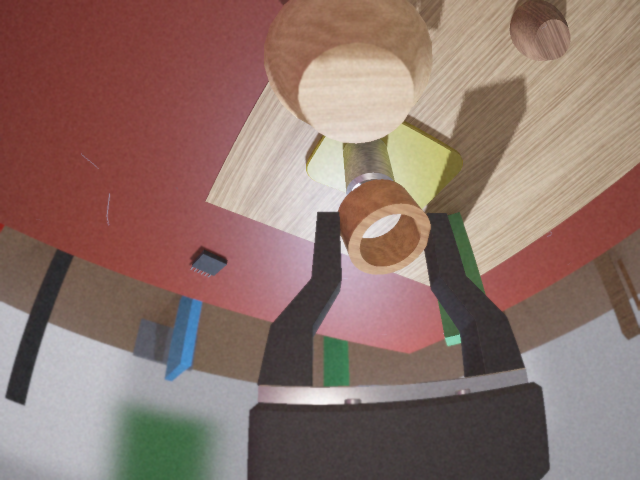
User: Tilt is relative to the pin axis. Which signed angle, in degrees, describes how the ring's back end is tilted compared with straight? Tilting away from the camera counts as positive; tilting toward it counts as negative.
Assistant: -11°
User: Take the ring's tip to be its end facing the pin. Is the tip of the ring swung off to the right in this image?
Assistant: No.
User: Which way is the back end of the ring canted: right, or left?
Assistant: It's canted right.
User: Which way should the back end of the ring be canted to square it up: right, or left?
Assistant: It should be canted left.
